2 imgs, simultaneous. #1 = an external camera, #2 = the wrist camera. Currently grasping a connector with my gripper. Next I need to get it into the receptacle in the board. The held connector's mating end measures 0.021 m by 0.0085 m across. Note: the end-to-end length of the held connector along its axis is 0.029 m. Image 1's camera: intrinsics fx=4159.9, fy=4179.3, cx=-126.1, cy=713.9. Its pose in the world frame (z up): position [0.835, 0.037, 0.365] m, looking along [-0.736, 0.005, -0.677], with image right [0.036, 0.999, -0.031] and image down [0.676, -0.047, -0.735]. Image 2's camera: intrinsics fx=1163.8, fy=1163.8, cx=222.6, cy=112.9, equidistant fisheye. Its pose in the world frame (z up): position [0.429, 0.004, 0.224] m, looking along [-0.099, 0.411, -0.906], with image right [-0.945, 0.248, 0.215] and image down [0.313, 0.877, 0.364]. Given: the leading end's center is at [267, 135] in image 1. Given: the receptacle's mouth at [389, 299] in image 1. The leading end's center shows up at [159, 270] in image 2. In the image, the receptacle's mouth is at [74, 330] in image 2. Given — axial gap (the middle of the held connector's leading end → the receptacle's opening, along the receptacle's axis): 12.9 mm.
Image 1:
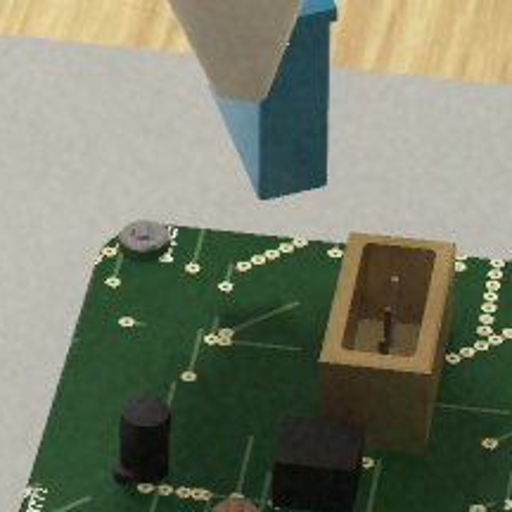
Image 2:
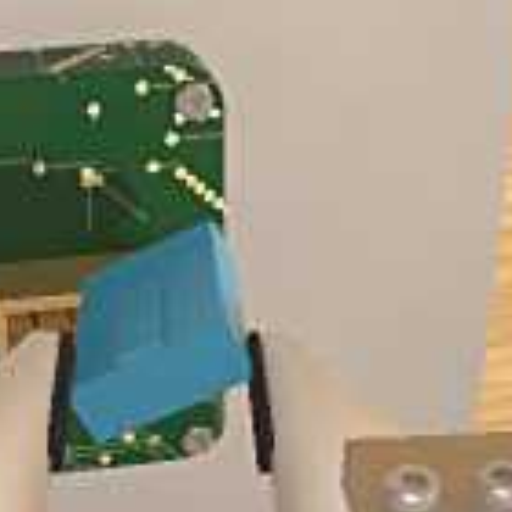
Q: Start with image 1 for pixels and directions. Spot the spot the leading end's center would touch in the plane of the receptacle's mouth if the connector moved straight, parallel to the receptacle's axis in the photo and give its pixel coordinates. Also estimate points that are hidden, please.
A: [263, 224]
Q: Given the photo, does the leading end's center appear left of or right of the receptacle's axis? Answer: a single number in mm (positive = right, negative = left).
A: -15.3
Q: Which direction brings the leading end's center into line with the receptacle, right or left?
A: Right
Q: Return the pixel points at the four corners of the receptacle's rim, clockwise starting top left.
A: [364, 242], [437, 249], [414, 357], [339, 349]
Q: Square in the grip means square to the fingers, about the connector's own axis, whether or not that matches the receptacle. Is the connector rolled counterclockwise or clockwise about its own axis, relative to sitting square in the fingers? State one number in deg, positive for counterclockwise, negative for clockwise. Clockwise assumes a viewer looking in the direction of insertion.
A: 28
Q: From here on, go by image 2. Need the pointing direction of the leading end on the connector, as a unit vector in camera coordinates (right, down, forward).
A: [-0.05, -0.37, 0.93]
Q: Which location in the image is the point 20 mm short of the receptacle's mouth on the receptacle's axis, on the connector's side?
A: [89, 403]
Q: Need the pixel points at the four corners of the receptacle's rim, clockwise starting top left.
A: [5, 313], [139, 300], [141, 346], [10, 359]
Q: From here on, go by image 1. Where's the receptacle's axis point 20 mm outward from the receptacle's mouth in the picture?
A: [398, 158]
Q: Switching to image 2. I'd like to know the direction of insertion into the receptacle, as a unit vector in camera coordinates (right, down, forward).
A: [-0.22, -0.36, 0.91]
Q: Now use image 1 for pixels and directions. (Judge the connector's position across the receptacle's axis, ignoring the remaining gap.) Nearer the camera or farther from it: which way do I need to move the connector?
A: Nearer the camera.
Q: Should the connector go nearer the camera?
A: Yes
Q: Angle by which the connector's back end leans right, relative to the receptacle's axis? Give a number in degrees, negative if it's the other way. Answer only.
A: -1
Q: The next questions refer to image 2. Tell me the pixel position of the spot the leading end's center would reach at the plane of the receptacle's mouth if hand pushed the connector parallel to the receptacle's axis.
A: [145, 230]
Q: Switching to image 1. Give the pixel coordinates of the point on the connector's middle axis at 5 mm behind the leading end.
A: [267, 104]
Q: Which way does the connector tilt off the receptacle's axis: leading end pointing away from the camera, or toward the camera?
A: Away
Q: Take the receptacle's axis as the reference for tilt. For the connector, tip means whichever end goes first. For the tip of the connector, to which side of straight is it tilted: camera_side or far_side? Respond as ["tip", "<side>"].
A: ["tip", "far_side"]
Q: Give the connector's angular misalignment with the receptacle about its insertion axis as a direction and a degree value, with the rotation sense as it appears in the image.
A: anticlockwise 26 deg
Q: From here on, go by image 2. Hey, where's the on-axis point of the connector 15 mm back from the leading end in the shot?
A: [159, 326]
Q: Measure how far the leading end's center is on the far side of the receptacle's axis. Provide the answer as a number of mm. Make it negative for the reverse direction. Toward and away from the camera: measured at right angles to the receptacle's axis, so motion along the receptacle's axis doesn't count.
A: -14.4
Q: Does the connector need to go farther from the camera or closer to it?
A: Farther from the camera, by 14.4 mm.
